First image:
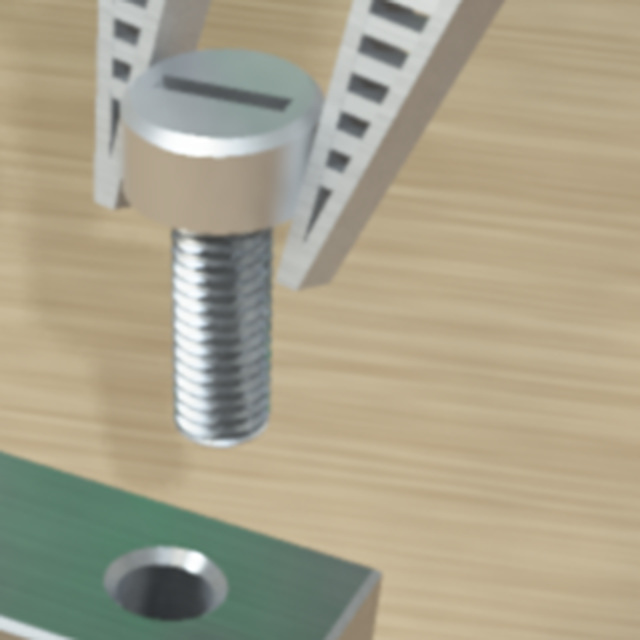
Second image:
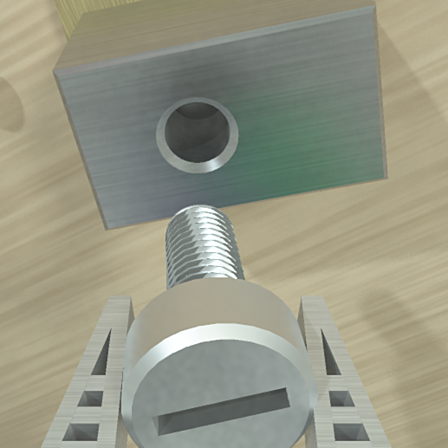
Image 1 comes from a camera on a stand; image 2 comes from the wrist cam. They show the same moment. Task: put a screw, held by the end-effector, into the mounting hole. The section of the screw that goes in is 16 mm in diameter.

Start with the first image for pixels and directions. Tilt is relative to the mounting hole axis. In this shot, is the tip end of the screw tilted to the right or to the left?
It's tilted to the right.
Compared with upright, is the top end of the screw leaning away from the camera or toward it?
toward
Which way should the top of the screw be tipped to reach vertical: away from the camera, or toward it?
away
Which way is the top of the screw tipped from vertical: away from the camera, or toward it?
toward
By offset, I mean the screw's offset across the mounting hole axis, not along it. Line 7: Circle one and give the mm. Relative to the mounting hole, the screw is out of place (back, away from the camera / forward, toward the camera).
Back, away from the camera, 11.0 mm
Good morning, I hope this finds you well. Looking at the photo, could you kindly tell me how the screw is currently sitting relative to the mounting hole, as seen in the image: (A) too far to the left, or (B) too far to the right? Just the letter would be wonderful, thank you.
B
